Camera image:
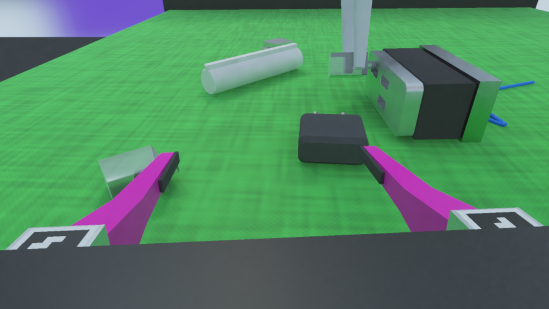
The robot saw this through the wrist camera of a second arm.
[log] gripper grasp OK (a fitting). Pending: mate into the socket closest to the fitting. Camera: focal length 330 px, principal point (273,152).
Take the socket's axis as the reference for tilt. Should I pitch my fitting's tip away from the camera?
Yes.
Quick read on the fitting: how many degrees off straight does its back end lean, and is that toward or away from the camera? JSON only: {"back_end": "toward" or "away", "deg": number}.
{"back_end": "away", "deg": 5}
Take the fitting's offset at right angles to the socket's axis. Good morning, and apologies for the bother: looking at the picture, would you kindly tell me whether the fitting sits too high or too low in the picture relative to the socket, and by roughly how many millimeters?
Too high, by 4.4 mm
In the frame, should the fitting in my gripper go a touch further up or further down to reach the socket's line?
down
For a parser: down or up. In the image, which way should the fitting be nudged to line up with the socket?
down
